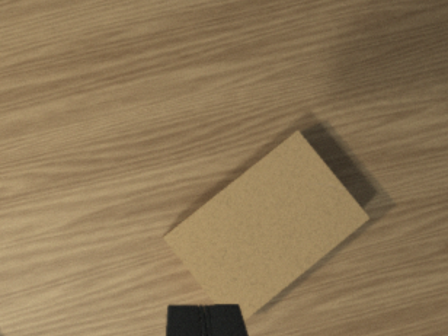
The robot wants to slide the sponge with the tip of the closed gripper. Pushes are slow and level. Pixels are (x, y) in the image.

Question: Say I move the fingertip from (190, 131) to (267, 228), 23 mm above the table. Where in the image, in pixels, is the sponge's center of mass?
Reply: (262, 227)

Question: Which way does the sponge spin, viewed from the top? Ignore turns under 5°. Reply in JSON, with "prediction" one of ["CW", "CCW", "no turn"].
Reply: {"prediction": "no turn"}
